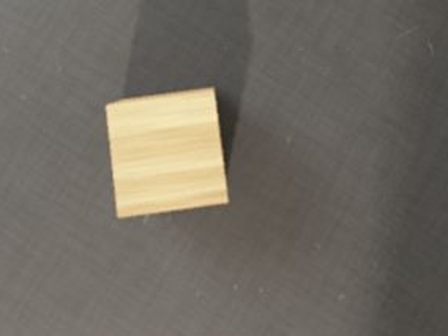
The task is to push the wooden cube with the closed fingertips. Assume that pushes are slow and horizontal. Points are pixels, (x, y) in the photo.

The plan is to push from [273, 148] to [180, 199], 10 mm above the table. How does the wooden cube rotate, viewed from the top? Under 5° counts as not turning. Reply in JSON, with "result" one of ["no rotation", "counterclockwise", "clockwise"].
{"result": "clockwise"}
